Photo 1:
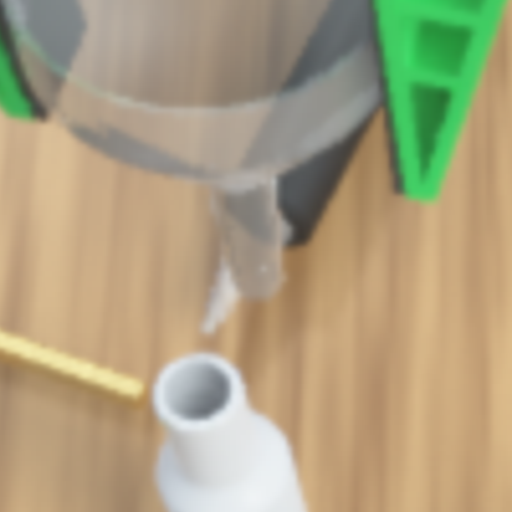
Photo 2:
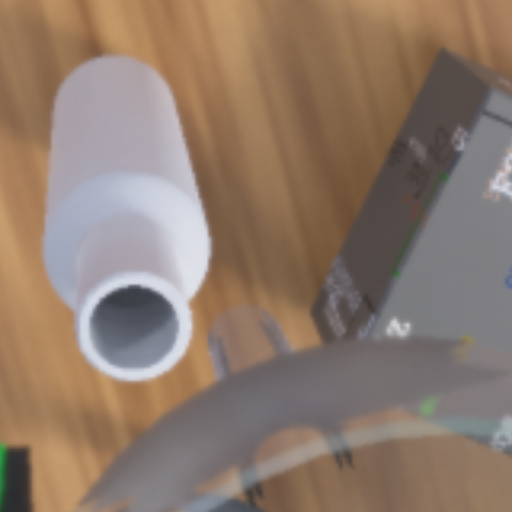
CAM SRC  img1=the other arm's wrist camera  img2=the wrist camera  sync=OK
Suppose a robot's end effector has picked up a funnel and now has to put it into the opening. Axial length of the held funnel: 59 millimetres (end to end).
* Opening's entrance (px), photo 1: (197, 390)
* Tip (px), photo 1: (257, 278)
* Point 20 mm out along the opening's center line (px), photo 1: (171, 315)
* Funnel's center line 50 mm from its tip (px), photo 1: (213, 13)
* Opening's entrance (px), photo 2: (133, 327)
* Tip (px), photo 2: (244, 339)
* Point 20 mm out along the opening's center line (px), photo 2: (141, 415)
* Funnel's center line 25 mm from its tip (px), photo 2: (297, 472)
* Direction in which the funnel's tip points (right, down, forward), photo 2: [-0.07, -0.17, 0.98]
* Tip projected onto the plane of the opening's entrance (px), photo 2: (222, 258)
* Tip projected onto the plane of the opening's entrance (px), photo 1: (277, 359)

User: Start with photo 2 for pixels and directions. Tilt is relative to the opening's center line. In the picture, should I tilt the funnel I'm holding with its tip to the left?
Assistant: No

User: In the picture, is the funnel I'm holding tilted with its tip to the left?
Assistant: Yes

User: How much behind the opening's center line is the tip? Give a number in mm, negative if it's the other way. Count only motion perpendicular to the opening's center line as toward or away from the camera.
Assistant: -5.9

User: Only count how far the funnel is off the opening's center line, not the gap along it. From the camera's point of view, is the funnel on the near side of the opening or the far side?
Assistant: The near side.

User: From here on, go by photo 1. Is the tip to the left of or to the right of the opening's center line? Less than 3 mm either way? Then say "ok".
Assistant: Right
